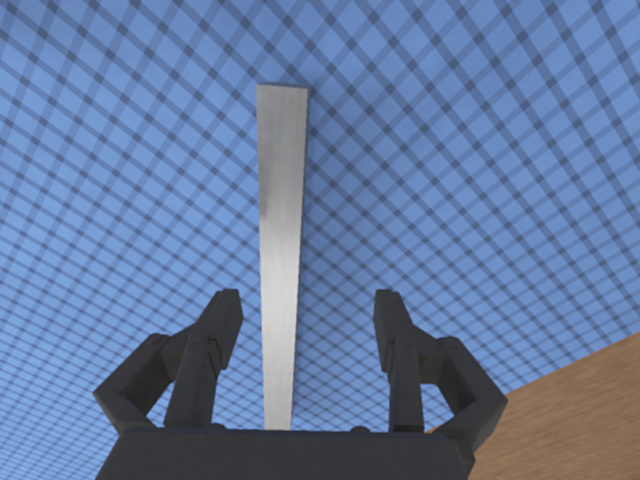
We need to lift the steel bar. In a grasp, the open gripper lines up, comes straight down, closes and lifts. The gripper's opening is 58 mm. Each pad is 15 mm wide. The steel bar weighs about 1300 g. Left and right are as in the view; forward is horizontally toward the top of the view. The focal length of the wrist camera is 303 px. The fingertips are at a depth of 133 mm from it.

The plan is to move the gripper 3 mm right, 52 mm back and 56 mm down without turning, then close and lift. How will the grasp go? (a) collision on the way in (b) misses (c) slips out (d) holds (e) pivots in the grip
a
